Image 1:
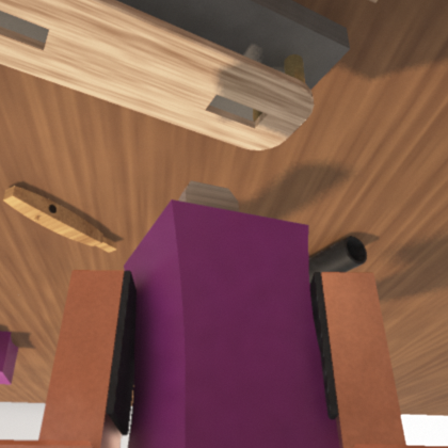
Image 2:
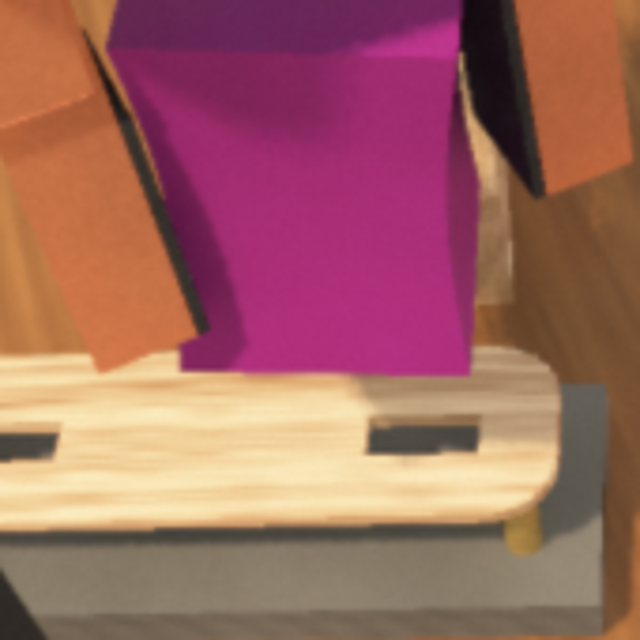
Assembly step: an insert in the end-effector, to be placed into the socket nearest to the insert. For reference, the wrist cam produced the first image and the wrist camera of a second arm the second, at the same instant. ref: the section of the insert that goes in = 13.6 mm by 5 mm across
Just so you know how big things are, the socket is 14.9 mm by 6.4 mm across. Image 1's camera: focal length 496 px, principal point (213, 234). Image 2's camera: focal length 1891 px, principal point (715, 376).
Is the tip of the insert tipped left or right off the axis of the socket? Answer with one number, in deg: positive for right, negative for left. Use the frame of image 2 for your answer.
-5
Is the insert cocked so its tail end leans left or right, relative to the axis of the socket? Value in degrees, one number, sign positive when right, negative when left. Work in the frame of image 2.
+5
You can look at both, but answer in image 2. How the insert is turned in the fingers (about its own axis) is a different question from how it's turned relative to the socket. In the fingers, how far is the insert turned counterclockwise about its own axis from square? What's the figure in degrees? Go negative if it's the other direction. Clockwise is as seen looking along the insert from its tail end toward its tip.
-26
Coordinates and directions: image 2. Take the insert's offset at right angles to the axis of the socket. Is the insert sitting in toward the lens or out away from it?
in
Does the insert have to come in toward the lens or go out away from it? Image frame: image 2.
out
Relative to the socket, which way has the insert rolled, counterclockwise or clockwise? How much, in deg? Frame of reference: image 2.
Counterclockwise, 2°
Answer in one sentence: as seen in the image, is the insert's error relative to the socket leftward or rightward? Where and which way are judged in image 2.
Its error is leftward.
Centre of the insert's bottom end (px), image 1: (206, 188)
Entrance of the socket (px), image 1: (236, 112)
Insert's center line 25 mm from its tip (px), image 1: (215, 286)
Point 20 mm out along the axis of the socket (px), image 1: (237, 176)
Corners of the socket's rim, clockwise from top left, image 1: (216, 94), (267, 114), (254, 128), (204, 110)
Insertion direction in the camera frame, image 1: [0.01, -0.88, 0.47]
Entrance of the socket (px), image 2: (422, 435)
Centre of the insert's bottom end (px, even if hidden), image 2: (347, 360)
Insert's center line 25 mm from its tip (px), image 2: (330, 213)
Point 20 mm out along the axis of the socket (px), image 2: (400, 339)
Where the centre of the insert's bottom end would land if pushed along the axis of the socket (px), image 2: (376, 466)
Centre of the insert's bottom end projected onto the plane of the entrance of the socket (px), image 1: (208, 116)
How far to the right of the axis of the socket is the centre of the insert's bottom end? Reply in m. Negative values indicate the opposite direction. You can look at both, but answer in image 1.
-0.007
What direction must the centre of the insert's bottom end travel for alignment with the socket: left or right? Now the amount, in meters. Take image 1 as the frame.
Right, 0.007 m
